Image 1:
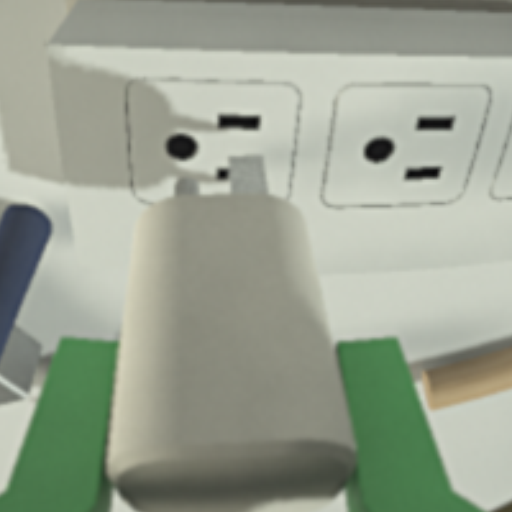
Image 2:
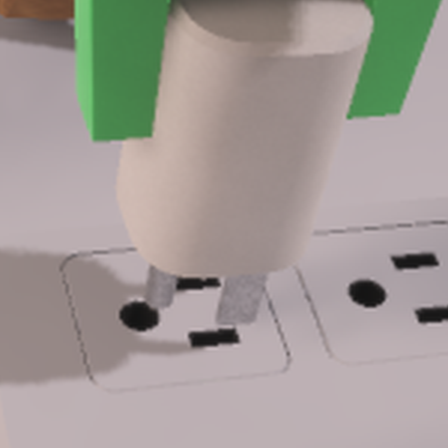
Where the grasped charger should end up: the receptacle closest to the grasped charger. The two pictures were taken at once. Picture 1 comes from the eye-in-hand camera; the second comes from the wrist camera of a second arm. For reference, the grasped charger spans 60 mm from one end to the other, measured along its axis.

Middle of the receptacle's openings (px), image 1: (211, 148)
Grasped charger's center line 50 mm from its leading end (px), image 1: (229, 423)
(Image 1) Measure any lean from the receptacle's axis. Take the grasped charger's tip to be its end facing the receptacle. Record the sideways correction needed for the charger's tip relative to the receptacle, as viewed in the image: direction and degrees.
Right, 2°
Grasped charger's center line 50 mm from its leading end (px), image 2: (250, 47)
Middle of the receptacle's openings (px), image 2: (174, 312)
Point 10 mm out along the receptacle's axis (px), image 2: (181, 270)
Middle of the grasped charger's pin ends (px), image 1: (217, 184)
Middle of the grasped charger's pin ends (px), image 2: (193, 296)
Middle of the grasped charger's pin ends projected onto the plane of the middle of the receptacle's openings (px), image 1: (218, 162)
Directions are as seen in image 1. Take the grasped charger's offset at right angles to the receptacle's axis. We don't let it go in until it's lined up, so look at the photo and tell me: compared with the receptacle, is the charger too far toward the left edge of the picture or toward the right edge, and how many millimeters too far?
Toward the right edge, 1 mm
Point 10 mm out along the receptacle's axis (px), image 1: (210, 179)
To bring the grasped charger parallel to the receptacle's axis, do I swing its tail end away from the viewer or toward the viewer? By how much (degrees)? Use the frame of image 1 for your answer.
0°
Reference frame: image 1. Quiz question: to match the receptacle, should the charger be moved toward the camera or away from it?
Toward it
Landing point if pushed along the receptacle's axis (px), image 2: (188, 327)
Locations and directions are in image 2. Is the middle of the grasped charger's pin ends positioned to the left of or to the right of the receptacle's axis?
Right
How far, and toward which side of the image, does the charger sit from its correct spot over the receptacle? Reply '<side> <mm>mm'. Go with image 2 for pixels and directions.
right 3mm
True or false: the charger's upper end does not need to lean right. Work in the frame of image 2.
true
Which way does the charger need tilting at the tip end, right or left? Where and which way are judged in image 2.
Right
